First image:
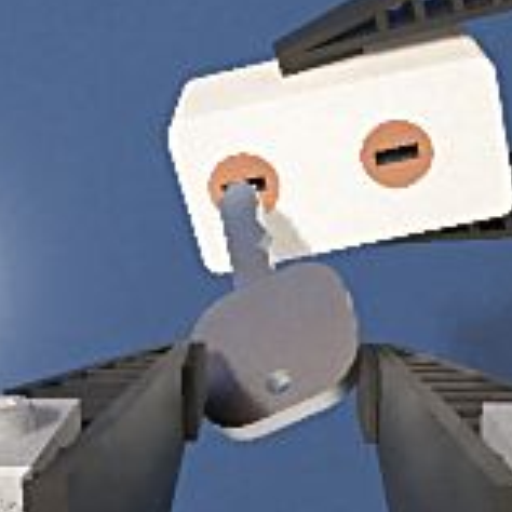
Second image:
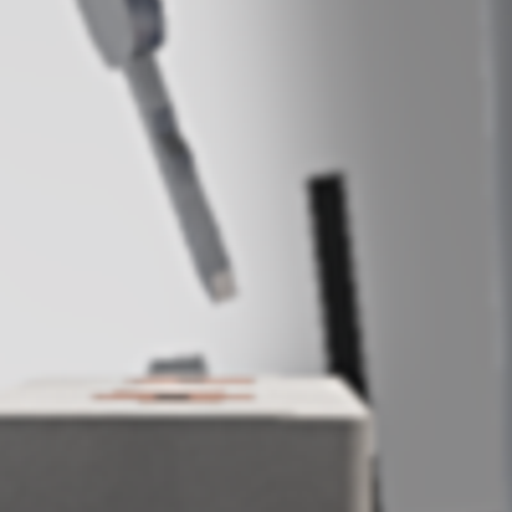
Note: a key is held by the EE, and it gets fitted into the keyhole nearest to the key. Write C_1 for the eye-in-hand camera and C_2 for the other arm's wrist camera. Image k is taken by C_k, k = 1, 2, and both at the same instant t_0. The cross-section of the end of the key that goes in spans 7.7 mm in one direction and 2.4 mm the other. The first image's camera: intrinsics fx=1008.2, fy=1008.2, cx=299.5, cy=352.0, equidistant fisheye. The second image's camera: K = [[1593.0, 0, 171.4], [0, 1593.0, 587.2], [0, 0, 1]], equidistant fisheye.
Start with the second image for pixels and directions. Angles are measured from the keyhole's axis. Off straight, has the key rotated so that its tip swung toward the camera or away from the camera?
Away from the camera
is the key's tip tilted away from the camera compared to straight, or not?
yes
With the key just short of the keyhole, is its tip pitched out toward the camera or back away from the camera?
Back away from the camera
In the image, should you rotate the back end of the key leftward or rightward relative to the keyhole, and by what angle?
Rightward, 20°
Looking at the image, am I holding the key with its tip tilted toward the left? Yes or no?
No
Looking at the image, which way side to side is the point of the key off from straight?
Right
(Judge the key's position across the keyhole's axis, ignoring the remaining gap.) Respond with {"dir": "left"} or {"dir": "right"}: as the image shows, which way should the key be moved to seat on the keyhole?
{"dir": "left"}
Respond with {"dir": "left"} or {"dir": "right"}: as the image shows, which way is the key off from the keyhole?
{"dir": "right"}
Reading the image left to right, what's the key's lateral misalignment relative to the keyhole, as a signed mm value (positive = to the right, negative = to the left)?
+3.4 mm
